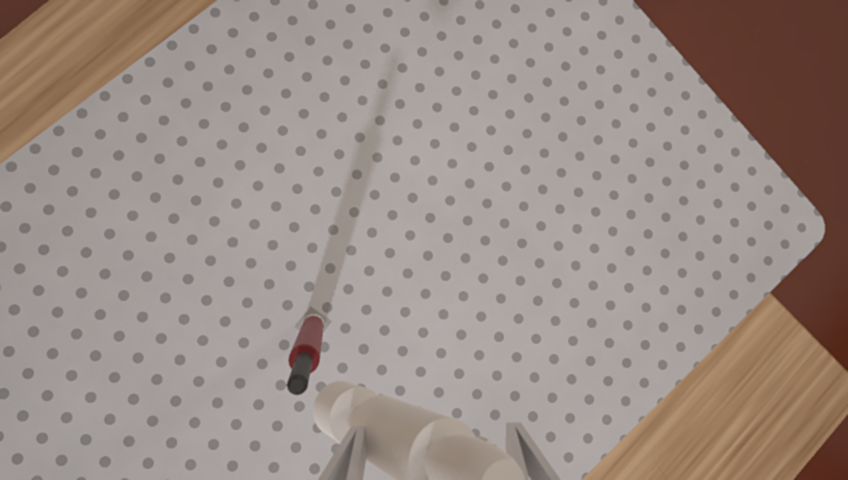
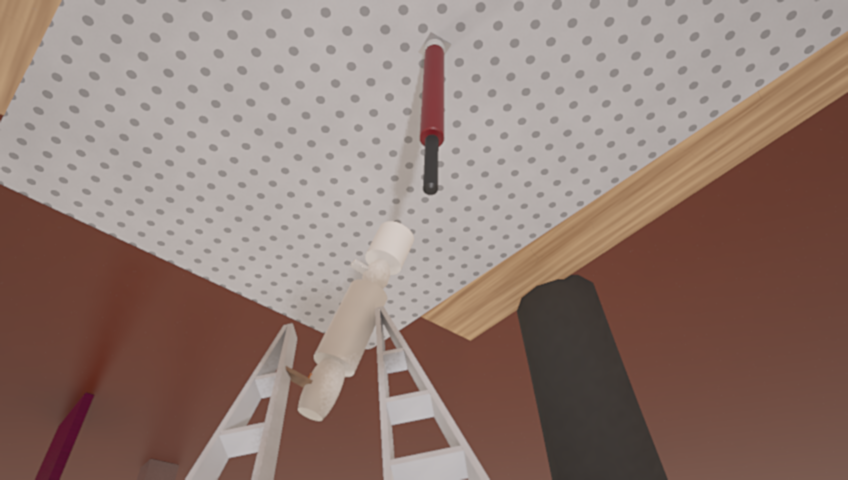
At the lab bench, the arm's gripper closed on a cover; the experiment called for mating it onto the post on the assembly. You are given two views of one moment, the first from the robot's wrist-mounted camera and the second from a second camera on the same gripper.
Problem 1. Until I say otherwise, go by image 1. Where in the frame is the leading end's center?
(338, 407)
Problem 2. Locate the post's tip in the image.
(297, 385)
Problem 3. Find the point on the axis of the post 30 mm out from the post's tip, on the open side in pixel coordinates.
(289, 414)
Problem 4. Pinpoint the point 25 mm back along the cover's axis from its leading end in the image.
(374, 425)
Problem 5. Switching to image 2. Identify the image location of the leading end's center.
(396, 233)
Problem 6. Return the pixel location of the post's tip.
(430, 191)
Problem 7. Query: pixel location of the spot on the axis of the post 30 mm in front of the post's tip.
(428, 240)
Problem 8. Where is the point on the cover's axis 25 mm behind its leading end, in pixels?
(372, 285)
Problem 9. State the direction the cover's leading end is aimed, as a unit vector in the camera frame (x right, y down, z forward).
[0.31, -0.72, 0.61]
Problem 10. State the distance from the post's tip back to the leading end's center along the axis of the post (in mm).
26
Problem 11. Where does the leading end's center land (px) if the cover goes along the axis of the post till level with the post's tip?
(400, 192)
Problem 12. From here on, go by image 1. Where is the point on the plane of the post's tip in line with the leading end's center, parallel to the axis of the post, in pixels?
(337, 384)
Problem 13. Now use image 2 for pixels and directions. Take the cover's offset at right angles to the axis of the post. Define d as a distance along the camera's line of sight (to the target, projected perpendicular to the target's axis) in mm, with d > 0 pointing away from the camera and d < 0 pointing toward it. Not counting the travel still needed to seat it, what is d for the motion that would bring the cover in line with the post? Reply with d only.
-2
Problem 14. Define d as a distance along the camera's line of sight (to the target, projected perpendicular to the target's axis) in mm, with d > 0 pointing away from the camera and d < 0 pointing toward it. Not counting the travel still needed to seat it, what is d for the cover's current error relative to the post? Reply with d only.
2
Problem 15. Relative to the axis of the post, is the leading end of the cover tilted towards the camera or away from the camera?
towards
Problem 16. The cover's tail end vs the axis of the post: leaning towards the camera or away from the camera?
away
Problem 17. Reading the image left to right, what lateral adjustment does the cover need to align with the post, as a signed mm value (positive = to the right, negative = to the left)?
+12 mm
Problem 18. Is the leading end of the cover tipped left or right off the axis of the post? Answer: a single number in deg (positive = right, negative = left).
16
